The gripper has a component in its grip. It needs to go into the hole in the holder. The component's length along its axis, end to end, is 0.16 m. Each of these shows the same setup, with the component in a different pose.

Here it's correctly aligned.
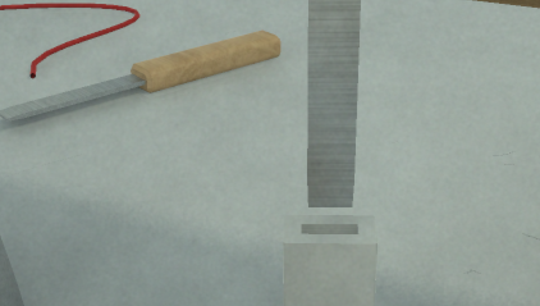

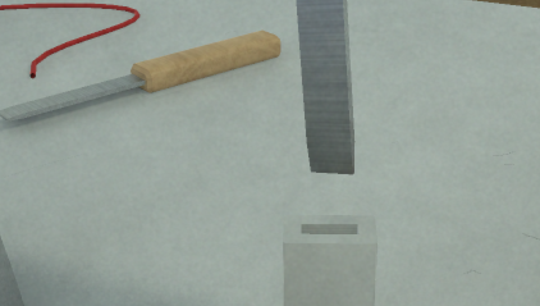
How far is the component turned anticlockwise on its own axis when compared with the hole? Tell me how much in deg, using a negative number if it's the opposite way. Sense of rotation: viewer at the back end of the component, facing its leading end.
-26

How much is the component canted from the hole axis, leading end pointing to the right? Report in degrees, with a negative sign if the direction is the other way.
+5

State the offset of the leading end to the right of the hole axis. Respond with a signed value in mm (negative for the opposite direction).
0

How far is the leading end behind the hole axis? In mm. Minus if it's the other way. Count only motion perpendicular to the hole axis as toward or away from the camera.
-5

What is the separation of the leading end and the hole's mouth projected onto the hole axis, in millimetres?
19

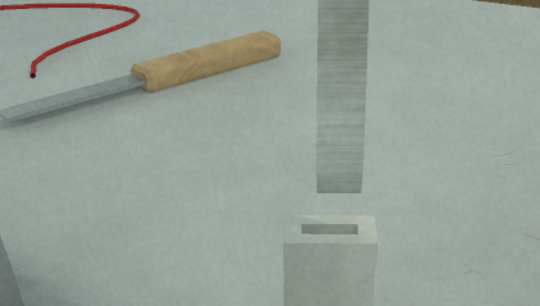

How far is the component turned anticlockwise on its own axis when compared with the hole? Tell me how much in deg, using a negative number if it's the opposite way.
-1

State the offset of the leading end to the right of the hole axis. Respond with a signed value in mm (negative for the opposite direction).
+2

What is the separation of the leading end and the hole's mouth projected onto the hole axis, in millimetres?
11

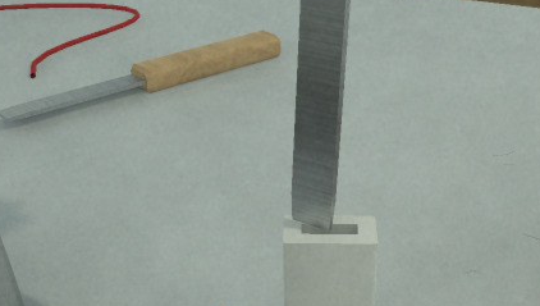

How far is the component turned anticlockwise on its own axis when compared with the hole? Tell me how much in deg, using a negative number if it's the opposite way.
-30

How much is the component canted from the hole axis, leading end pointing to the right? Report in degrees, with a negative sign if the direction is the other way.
-3

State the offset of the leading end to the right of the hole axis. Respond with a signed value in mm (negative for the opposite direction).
-5

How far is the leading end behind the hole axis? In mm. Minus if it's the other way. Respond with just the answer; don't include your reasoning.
+1

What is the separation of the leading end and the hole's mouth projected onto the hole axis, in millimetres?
1

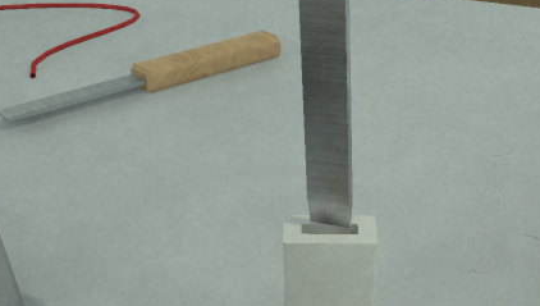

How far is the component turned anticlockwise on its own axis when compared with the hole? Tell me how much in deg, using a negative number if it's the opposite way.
-25

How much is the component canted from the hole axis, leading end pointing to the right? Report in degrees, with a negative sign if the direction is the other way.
+3

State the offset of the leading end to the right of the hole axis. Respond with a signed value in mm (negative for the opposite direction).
0

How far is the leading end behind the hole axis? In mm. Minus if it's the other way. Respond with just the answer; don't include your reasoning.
+2

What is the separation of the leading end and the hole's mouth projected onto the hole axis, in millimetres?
0

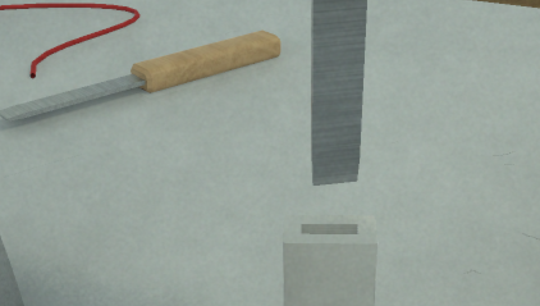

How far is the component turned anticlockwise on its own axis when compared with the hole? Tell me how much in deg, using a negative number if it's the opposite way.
+9

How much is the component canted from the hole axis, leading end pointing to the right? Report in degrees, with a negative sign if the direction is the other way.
0

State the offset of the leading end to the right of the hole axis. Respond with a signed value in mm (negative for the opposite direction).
+1

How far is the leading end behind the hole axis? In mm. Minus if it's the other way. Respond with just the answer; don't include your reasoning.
+1

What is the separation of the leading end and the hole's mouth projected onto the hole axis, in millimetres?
14

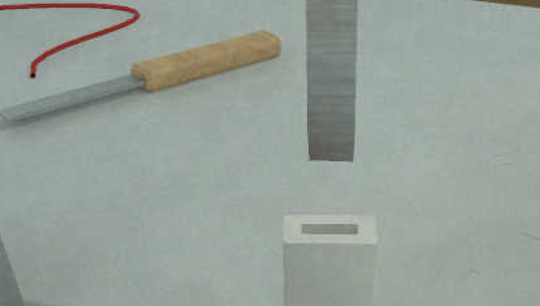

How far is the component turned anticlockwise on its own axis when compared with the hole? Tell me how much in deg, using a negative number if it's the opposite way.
-6

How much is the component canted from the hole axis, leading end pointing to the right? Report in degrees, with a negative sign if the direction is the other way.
+1

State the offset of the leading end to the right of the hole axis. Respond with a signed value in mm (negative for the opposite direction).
0

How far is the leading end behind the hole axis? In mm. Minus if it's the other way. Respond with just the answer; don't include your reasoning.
+5

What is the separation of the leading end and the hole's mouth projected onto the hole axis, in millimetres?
18
